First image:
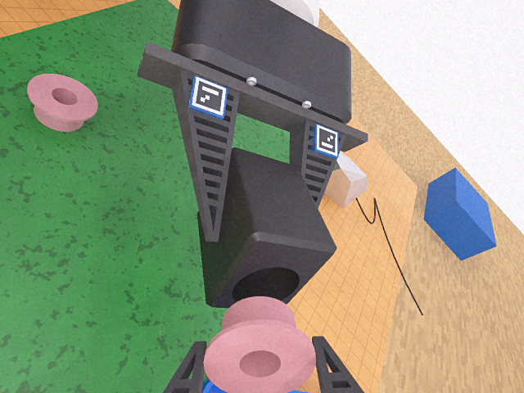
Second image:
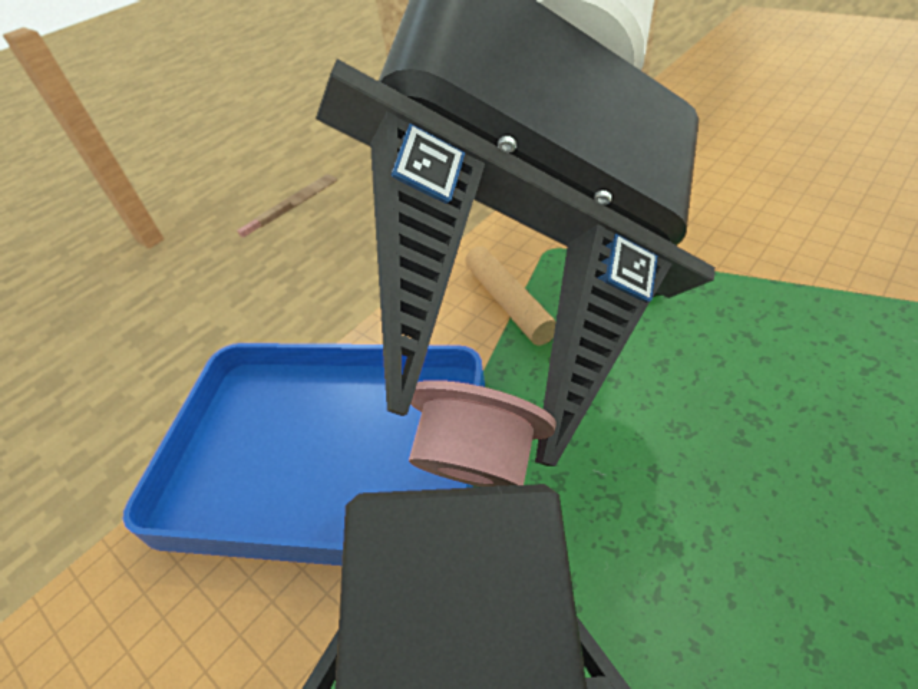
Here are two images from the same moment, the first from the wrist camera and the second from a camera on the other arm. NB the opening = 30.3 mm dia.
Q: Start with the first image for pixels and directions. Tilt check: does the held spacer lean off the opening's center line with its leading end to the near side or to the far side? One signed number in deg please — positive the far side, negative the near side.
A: +18
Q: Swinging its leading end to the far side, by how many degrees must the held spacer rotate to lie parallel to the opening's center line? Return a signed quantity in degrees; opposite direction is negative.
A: -18
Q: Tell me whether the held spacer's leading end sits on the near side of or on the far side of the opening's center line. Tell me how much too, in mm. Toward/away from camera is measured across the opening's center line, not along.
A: Far side, 2.6 mm
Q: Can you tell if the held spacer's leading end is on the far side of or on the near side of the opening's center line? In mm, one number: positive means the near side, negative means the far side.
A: -2.6
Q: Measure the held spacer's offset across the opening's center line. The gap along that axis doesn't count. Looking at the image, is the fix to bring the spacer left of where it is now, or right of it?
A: The fix is to bring it right.
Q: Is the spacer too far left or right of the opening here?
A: left
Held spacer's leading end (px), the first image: (258, 323)
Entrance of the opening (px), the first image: (266, 288)
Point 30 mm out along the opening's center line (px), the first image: (284, 359)
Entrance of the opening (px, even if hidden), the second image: (451, 524)
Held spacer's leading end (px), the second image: (465, 475)
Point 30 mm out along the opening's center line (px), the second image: (446, 407)
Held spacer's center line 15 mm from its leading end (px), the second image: (478, 420)
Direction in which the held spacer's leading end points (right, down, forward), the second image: [-0.24, 0.91, -0.35]
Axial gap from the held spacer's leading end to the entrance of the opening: 13.3 mm
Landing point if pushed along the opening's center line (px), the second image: (467, 529)
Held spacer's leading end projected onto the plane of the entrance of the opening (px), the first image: (252, 294)
